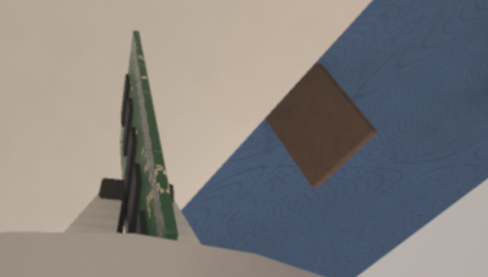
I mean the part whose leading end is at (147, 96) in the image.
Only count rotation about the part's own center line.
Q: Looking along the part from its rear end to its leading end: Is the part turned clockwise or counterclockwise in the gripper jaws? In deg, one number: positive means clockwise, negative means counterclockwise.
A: 6

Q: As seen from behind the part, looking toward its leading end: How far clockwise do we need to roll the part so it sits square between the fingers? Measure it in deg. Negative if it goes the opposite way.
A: -6

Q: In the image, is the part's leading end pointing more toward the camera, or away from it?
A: toward

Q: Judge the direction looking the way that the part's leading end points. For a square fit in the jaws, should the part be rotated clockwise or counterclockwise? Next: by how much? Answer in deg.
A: counterclockwise, 6°
